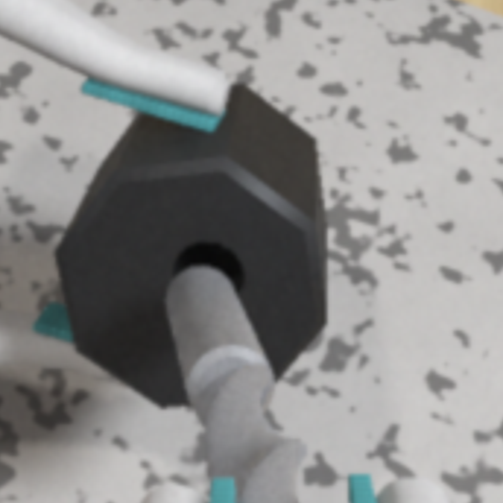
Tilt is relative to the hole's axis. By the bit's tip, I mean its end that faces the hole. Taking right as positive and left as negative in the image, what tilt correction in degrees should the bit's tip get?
7.6°

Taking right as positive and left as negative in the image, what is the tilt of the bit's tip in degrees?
-7.6°

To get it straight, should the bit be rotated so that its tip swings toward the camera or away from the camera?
Toward the camera

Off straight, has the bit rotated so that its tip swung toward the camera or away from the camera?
Away from the camera
